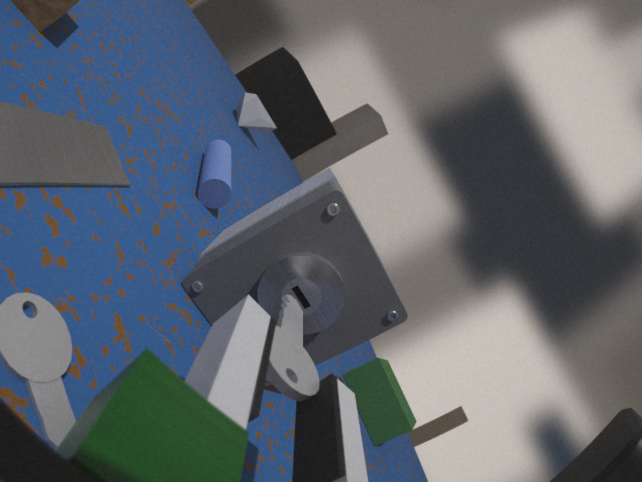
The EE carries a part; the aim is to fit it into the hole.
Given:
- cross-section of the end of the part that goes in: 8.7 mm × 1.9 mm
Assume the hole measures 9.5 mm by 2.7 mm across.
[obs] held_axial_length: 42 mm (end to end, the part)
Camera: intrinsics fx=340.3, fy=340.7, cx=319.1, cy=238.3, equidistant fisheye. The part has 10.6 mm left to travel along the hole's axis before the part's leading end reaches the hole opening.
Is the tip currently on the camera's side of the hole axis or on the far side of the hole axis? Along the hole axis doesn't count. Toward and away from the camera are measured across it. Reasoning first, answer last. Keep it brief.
Tip at (291,299), hole at (301,297)
Gap along the axis ≈ 10.6 mm
Pushed straight in, it lands at (293,286)
Its miss has a component of 10.2 px towards the camera
Scale that way ≈ 2.55 px/mm
Offset = 10.2 / 2.55 = 4.0 mm
Answer: Camera's side
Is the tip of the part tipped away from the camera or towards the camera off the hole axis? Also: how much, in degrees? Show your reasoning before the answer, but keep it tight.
Tip at (291,299)
30 mm back along its center line: (288,356)
If it were straight, that would be at (285,353)
The difference has a component of 3.1 px away from the camera
At about 3.25 px/mm, that's 3.1 / 3.25 = 1.0 mm
Its tail end leans asin(1.0 / 30) = 2° that way, so its tip points towards the camera
Answer: Towards, 2°
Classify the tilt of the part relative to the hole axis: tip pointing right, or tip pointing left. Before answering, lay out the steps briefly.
Tip at (291,299)
30 mm back along its center line: (288,356)
If it were straight, that would be at (285,353)
The difference has a component of 3.7 px right
At about 4.08 px/mm, that's 3.7 / 4.08 = 0.9 mm
Its tail end leans asin(0.9 / 30) = 2° that way, so its tip points left
Answer: Left
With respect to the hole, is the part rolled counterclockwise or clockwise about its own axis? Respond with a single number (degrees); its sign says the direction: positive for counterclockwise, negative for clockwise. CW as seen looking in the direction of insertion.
11
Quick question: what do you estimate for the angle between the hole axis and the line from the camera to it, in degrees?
26°
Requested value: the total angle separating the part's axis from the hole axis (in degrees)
3°
